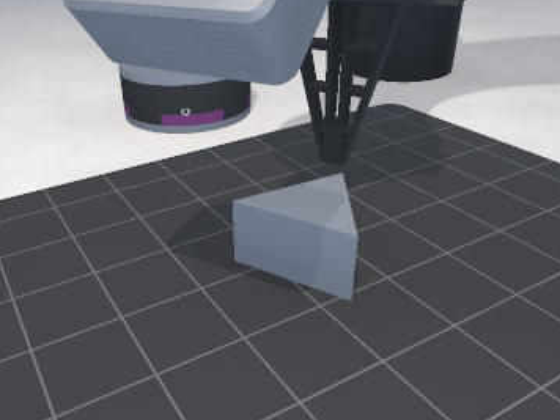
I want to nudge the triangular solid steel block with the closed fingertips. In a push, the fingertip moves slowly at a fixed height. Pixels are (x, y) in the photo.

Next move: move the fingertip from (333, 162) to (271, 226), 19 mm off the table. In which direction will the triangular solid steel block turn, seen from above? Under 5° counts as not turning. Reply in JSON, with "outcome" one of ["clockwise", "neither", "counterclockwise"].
{"outcome": "counterclockwise"}
